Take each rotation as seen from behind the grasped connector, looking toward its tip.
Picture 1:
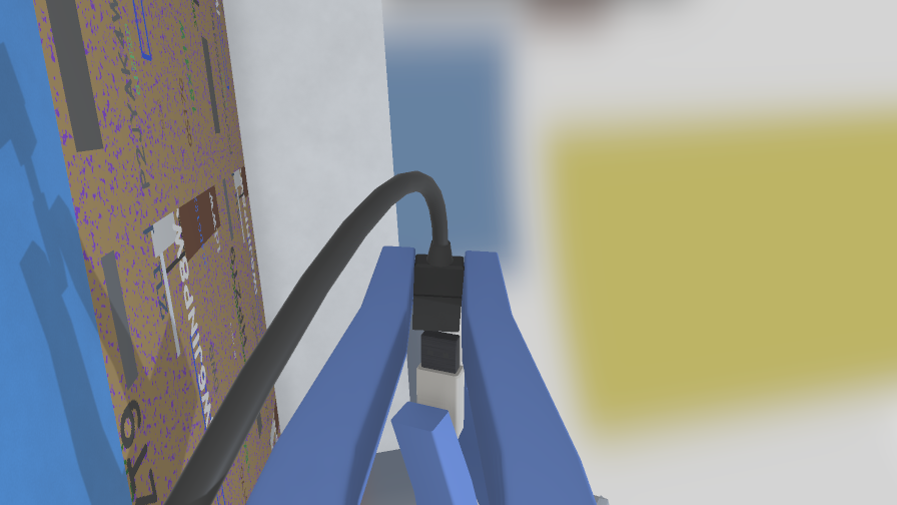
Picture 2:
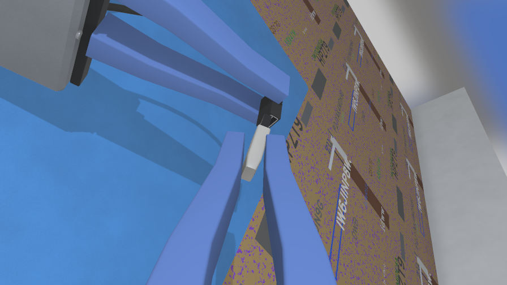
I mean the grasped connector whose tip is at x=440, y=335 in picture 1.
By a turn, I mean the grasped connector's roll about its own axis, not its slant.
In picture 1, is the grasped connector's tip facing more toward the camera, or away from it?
Toward
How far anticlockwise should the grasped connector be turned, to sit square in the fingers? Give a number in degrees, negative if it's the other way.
14
